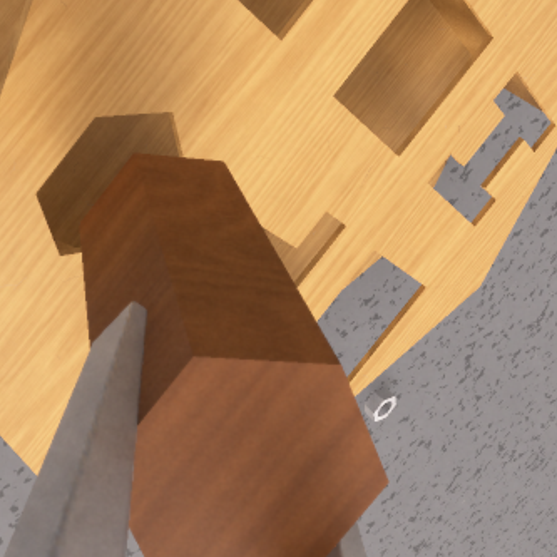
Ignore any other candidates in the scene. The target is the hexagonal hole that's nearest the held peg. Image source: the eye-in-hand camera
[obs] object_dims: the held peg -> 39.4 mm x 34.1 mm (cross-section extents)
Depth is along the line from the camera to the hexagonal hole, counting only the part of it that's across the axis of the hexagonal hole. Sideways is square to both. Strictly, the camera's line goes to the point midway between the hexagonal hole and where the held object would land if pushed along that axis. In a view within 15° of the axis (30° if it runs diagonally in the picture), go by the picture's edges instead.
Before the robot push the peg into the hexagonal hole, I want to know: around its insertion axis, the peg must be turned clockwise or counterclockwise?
Clockwise
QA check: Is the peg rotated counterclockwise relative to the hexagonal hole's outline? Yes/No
Yes
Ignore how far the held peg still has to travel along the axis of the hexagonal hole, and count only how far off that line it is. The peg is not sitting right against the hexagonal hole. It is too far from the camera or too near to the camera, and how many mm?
Too far from the camera, by 1.0 mm.
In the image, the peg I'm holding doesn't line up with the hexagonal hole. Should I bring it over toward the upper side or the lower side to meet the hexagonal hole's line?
lower
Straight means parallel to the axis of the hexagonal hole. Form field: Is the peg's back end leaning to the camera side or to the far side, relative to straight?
The back end leans 32.4° to the camera side.
